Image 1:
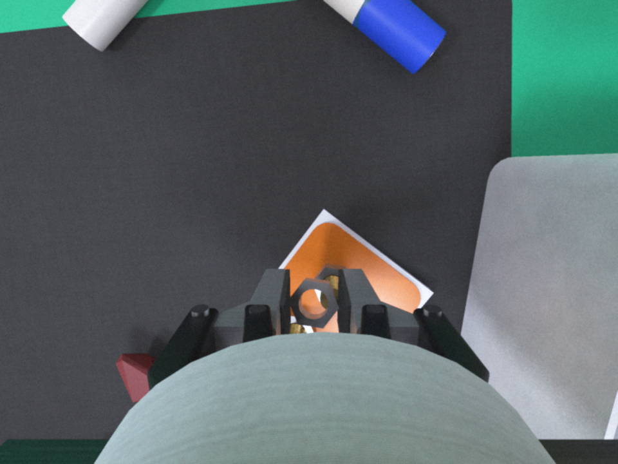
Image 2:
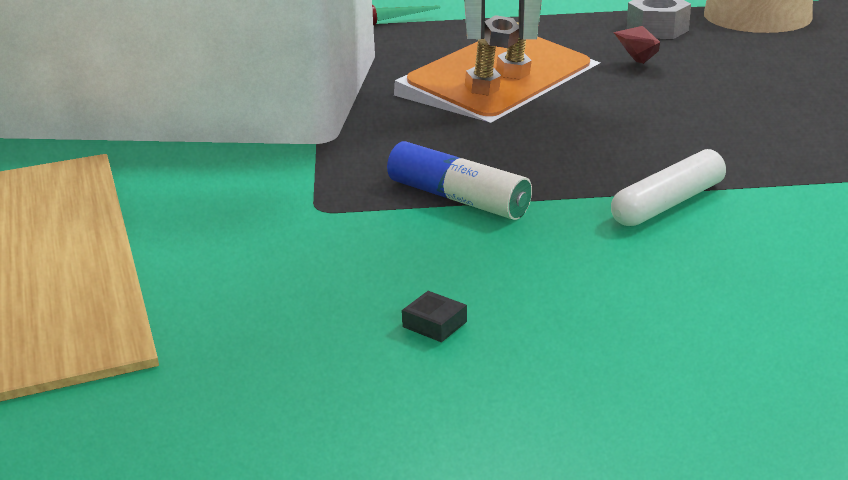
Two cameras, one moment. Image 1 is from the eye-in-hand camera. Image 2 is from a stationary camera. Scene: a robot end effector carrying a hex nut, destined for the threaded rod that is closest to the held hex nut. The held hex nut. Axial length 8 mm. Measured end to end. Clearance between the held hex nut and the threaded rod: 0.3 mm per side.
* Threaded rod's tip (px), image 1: [332, 299]
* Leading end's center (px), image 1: [315, 300]
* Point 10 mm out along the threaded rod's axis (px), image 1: [331, 308]
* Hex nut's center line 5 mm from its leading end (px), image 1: [314, 302]
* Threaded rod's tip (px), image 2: [487, 40]
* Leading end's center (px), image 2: [500, 39]
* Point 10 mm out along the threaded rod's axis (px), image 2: [489, 22]
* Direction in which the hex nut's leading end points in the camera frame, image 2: [-0.08, 0.74, 0.67]
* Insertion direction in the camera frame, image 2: [-0.07, 0.82, 0.56]
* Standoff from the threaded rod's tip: 1 mm
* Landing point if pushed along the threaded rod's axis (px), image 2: [499, 41]
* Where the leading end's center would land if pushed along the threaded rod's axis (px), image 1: [315, 299]
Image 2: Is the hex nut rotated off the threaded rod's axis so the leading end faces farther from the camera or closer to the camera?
Farther
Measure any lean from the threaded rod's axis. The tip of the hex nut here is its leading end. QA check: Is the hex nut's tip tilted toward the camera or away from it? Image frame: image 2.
The tip is tilted 8° away from the camera.
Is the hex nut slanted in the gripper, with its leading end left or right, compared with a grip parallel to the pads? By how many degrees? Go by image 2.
6 degrees left
